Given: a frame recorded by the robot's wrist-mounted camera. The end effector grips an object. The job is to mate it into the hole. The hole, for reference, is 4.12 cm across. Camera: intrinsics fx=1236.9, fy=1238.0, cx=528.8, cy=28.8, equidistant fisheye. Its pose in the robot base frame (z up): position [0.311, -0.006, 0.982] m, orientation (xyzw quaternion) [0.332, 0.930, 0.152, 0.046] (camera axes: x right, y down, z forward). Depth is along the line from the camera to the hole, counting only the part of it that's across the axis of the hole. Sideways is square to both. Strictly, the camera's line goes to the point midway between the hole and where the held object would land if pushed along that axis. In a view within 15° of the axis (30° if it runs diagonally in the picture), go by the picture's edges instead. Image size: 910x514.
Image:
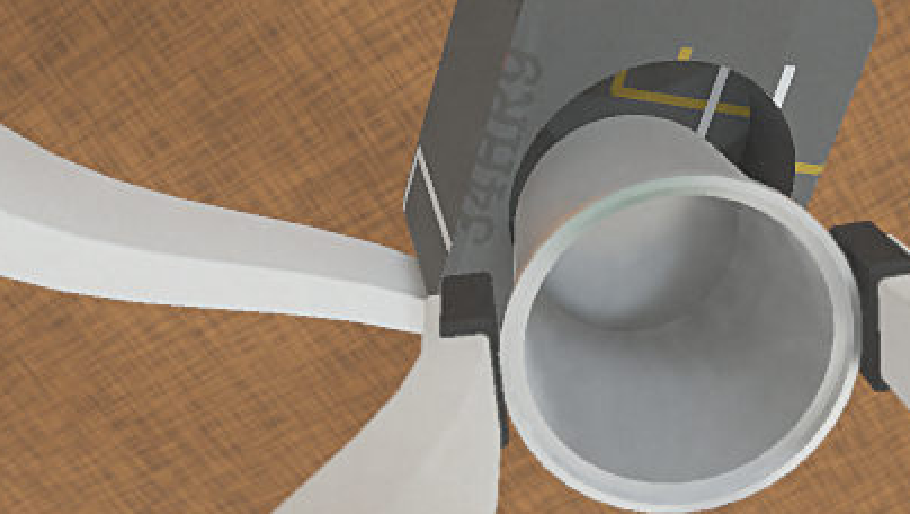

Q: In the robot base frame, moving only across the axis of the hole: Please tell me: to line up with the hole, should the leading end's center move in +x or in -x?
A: -x
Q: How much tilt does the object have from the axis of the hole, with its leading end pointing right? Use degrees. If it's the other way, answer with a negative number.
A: 1.4
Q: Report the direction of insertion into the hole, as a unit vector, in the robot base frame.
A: [0.10, -0.22, -0.97]
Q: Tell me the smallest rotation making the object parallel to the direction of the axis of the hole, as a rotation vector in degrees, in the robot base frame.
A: [-19, 2, -2]
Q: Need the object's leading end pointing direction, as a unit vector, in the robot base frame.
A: [0.14, 0.11, -0.98]
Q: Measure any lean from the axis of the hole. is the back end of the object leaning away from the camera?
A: no
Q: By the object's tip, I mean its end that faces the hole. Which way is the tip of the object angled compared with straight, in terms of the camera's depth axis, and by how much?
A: Away from the camera, 18.8°
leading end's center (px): (630, 228)
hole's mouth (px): (656, 197)
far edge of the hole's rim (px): (712, 294)
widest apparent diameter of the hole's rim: 302 px
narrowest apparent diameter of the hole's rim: 239 px
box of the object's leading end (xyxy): [514, 115, 743, 334]
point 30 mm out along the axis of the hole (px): (738, 329)
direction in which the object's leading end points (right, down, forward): [-0.05, -0.15, 0.99]
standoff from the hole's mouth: 5.0 mm
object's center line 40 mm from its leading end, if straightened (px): (742, 427)
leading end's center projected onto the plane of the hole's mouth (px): (619, 208)
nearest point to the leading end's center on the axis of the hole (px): (668, 217)
